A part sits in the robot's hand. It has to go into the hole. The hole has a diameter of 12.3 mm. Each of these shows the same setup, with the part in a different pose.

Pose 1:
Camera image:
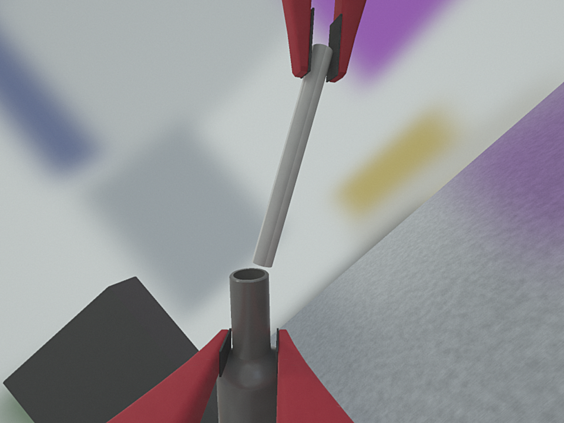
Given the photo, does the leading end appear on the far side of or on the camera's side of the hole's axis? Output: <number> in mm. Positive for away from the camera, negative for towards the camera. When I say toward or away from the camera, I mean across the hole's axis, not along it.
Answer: 1.6

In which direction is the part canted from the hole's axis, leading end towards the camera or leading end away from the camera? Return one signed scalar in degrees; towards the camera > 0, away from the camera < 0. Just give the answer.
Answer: 4

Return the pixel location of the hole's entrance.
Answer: x=249, y=274

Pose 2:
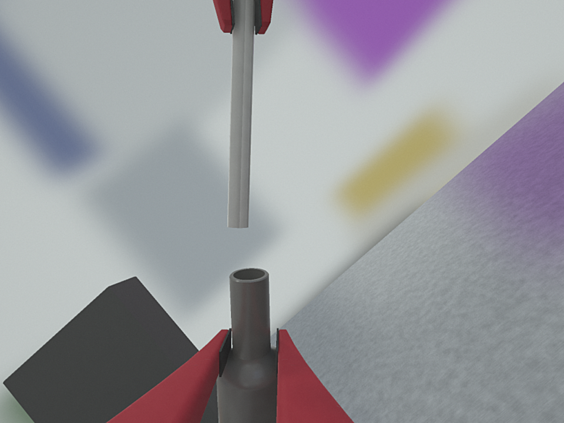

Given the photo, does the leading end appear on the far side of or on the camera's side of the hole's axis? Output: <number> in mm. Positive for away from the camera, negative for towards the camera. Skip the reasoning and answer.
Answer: 4.4

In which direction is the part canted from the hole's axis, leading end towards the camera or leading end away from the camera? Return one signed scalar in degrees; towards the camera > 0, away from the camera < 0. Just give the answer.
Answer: 5

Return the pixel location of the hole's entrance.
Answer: x=249, y=274

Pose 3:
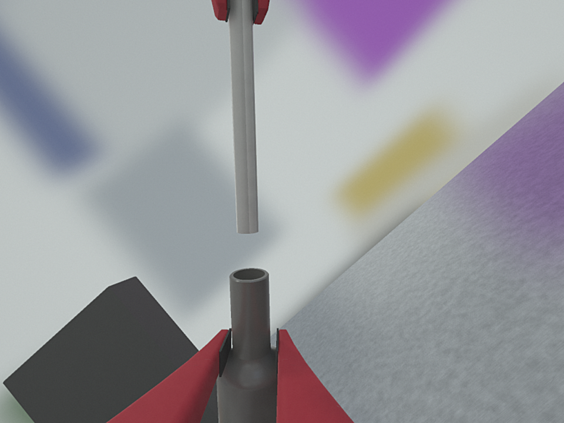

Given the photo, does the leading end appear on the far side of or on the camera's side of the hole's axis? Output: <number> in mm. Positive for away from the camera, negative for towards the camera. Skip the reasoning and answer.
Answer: 0.0

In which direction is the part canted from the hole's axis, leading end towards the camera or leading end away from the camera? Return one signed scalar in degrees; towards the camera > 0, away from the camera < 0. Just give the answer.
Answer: 0

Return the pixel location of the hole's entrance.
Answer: x=249, y=274
